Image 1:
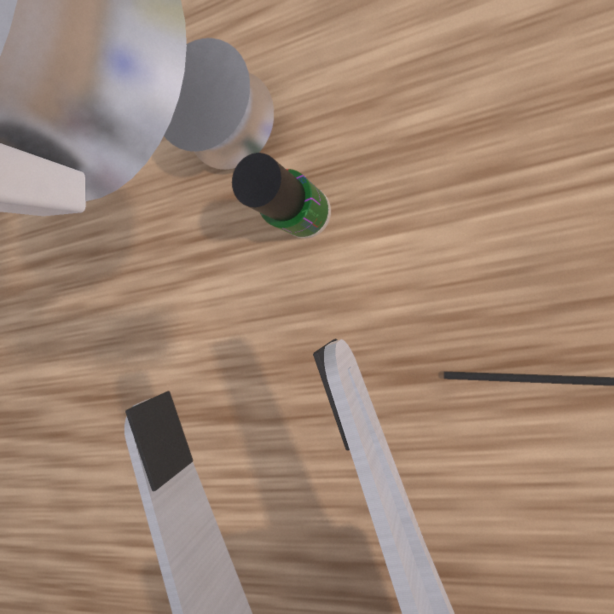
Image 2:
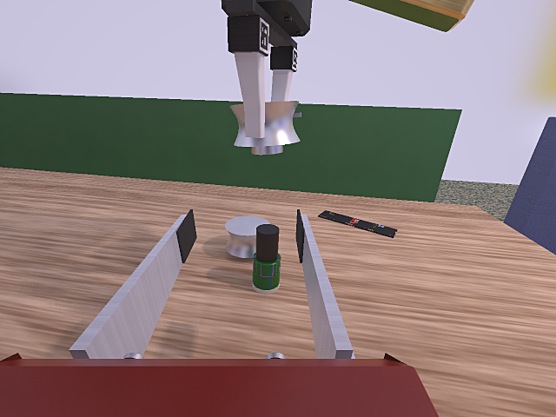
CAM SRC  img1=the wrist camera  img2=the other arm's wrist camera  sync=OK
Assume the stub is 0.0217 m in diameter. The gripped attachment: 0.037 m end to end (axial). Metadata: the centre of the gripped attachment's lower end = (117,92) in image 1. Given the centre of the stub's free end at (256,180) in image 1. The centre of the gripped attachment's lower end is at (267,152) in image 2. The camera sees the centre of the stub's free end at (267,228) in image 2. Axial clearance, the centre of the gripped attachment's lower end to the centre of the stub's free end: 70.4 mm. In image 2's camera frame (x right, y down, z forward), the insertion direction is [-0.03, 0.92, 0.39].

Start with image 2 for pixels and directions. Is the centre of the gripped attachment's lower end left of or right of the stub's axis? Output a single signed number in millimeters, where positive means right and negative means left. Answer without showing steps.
-2.2

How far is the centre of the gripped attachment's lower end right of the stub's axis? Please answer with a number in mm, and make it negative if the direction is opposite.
-2.2

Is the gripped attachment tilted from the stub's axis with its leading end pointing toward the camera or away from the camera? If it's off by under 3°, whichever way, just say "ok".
ok

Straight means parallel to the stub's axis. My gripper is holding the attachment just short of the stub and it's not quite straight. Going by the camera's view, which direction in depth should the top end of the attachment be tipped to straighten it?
Toward the camera

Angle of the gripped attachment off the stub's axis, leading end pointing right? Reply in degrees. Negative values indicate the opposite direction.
+5.5

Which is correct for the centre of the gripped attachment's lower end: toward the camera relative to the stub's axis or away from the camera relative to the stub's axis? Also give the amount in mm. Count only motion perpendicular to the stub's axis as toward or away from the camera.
away, 2.3 mm

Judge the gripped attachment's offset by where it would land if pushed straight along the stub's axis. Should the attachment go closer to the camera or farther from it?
Closer
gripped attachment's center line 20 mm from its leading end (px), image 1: (30,43)
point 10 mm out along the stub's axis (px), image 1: (244,172)
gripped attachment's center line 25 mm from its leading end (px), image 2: (265,120)
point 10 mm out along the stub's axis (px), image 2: (268,219)
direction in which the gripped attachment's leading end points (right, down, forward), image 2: [0.06, 0.93, 0.36]
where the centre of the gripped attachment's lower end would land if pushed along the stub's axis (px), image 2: (265,227)
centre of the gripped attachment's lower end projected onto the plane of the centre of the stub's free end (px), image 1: (249,177)
